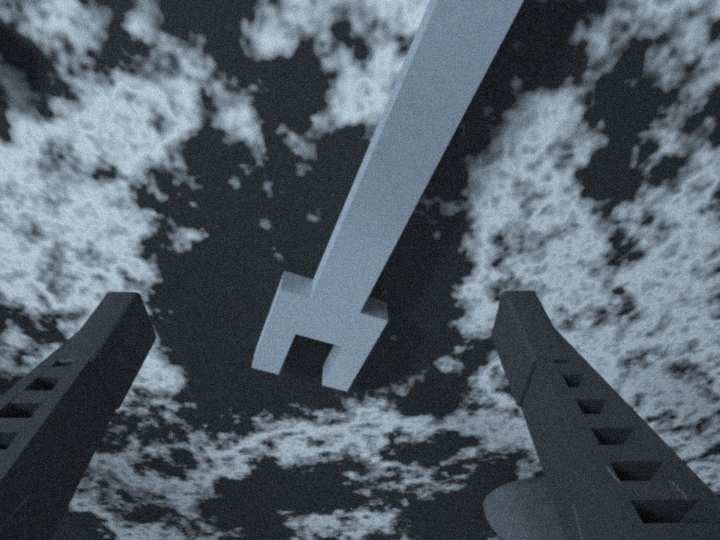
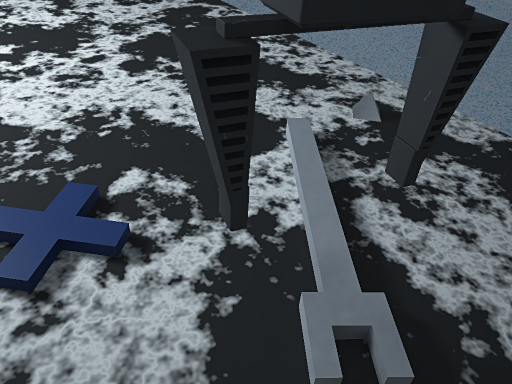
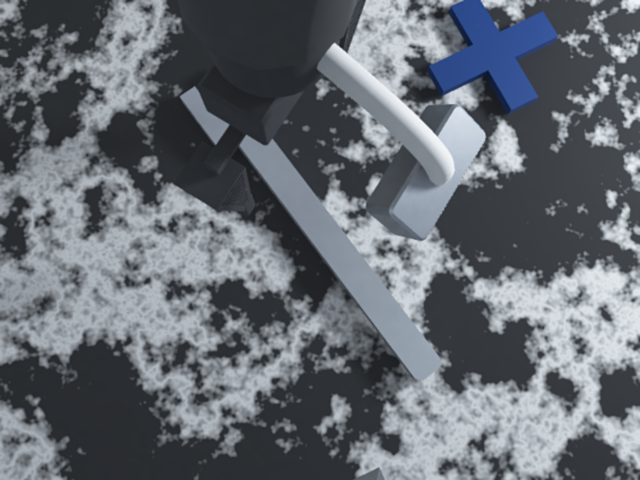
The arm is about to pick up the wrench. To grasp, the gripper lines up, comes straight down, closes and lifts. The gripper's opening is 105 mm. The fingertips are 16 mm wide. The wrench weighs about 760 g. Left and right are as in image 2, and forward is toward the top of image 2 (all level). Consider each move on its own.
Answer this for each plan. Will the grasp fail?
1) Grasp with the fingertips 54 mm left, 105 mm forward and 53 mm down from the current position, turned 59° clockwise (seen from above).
Yes
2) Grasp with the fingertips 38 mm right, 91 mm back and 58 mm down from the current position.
Yes
